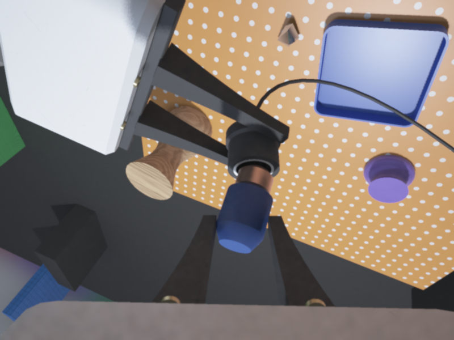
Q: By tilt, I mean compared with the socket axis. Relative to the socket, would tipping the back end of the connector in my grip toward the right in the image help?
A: Yes
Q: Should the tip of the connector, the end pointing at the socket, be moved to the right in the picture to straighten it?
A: No
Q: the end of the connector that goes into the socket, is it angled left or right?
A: right
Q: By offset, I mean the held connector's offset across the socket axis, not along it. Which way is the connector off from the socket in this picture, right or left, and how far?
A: Right, 1.9 mm
